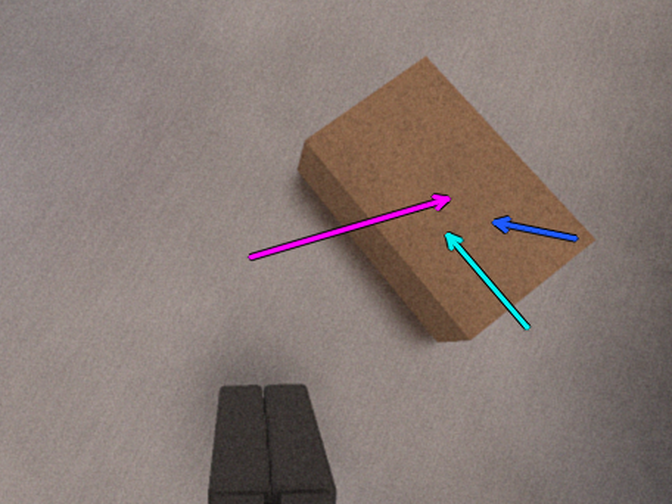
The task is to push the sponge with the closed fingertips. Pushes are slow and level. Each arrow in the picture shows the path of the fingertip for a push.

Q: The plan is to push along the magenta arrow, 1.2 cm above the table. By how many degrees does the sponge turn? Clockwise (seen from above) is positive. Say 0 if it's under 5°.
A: 0
